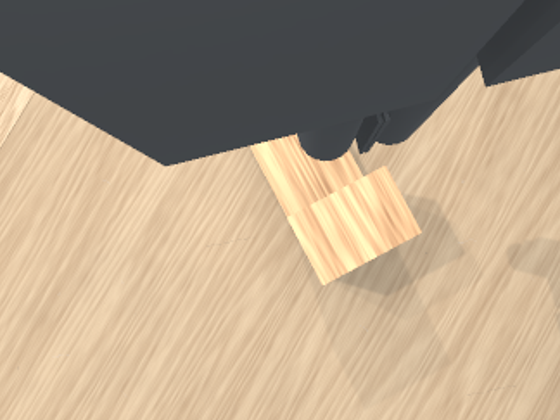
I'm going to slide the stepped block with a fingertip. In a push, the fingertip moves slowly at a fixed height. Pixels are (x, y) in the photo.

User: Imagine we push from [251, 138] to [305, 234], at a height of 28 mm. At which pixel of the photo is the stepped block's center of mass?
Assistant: [336, 211]

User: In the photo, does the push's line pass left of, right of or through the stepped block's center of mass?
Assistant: Left of it

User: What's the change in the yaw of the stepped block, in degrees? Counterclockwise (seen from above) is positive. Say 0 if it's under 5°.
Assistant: 13
